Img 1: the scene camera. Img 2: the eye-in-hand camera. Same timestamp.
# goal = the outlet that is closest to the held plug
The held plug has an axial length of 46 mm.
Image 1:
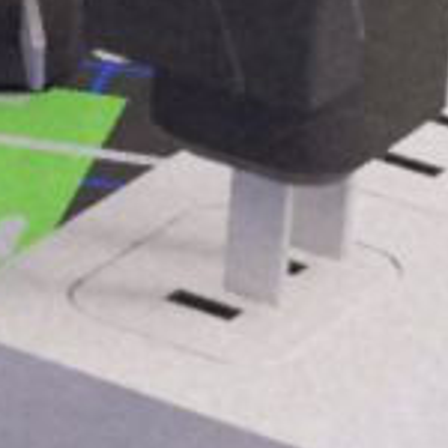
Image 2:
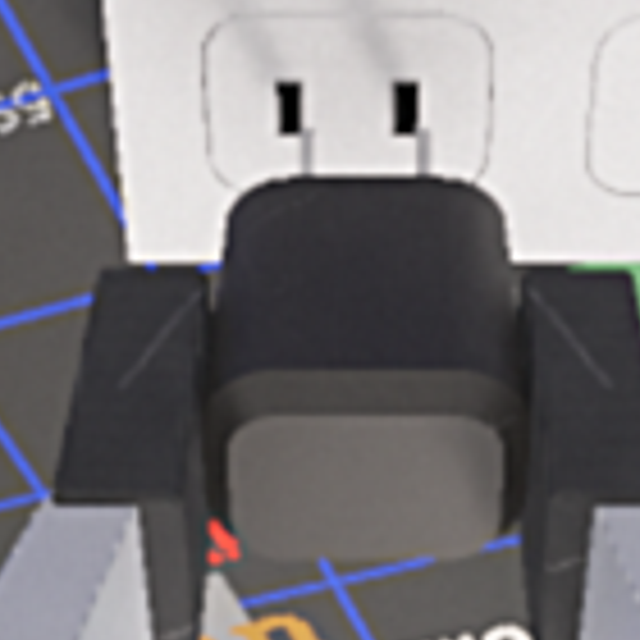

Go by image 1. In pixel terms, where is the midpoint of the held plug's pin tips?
(285, 275)
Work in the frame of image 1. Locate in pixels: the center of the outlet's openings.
(236, 282)
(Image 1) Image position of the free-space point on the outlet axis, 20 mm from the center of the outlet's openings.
(251, 99)
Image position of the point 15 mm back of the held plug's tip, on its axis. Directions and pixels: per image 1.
(297, 139)
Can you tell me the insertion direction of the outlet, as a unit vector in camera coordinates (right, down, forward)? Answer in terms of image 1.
[-0.06, 0.88, 0.48]
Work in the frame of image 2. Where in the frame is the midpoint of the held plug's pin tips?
(365, 147)
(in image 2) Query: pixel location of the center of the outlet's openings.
(347, 108)
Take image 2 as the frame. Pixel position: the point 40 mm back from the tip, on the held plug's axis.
(365, 434)
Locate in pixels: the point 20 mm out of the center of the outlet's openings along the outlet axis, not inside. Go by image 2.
(345, 232)
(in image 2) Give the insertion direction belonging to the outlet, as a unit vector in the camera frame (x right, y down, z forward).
[0.00, -0.51, 0.86]
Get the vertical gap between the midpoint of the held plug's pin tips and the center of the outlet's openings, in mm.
1 mm
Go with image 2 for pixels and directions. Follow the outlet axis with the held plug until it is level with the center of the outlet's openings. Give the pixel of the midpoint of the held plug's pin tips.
(365, 139)
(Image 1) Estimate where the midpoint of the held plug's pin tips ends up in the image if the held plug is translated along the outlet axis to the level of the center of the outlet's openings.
(284, 287)
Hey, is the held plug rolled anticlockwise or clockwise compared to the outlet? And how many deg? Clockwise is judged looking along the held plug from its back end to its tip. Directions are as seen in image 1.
0°
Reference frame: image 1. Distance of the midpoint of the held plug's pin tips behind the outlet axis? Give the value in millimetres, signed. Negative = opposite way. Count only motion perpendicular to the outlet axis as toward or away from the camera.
0
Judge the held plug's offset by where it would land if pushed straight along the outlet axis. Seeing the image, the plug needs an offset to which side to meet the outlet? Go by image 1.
The left
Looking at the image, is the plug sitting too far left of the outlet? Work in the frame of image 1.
No
